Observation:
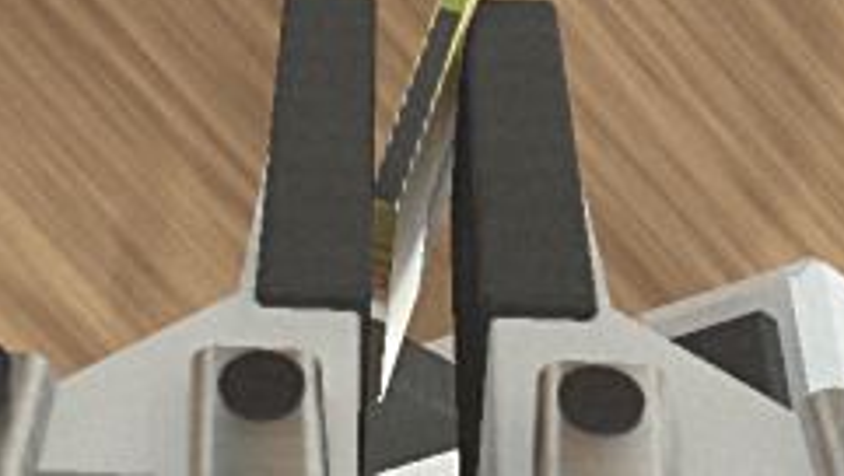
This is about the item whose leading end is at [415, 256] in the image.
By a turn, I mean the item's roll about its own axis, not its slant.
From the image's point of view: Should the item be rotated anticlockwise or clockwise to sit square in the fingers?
anticlockwise
